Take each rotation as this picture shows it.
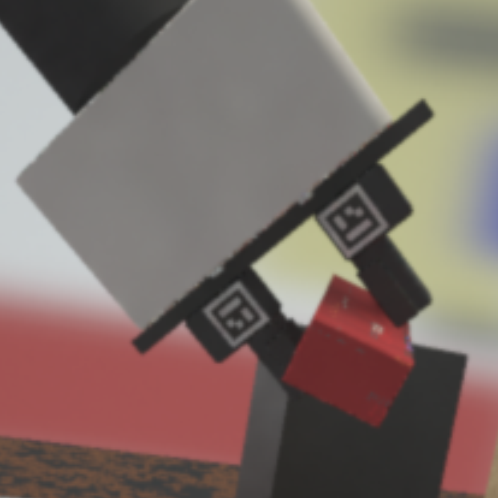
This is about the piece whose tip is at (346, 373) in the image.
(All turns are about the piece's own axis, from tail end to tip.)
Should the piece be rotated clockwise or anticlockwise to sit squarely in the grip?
clockwise
